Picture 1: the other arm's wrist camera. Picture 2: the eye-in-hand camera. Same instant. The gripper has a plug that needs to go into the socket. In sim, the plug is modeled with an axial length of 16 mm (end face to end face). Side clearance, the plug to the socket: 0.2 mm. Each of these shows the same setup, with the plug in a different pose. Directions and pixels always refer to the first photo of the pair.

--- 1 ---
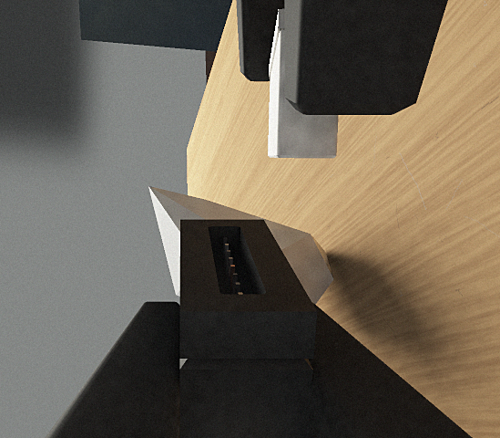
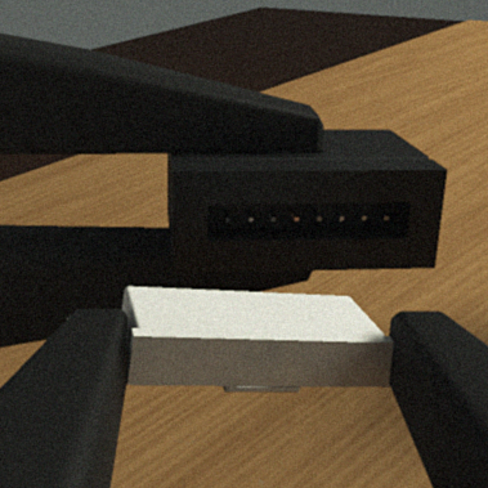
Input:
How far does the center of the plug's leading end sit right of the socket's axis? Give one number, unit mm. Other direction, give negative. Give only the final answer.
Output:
+9.4
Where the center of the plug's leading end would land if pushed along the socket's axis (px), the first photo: (286, 285)

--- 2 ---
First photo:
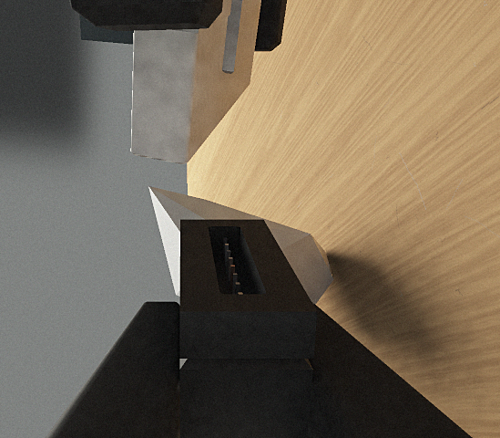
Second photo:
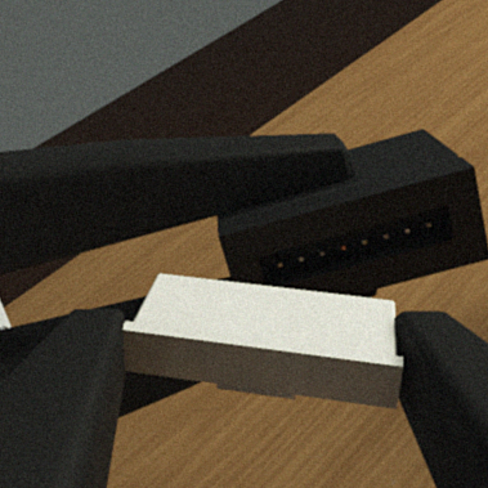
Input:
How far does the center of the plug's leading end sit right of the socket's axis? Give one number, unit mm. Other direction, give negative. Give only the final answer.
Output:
-5.2
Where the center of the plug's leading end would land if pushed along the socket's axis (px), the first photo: (200, 291)
